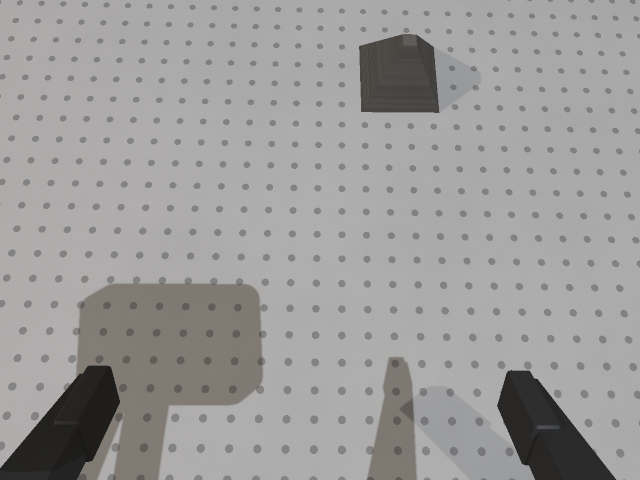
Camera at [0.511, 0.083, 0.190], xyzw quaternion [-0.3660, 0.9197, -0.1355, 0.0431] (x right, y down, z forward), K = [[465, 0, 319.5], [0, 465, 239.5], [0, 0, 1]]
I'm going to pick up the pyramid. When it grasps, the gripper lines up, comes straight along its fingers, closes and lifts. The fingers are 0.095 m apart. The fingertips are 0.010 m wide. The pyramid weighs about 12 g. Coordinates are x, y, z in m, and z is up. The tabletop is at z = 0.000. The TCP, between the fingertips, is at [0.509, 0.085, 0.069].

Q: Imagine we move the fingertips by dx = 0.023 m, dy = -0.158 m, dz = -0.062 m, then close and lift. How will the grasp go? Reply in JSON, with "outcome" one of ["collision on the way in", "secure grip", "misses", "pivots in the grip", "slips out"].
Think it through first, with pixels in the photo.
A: Open fingertips: [408, 81] and [614, 85]
Their height above the table: 0.007 m
Way in: a finger hits the pyramid at [402, 70].
Answer: {"outcome": "collision on the way in"}

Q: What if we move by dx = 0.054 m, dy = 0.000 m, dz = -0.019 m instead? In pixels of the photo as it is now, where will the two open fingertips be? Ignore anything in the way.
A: [26, 256] and [338, 261]

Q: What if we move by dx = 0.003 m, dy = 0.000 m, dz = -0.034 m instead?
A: [152, 374] and [450, 377]

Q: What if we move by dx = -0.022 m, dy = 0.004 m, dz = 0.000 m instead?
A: [165, 465] and [566, 468]

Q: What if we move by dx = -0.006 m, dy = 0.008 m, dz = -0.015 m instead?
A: [130, 421] and [479, 424]
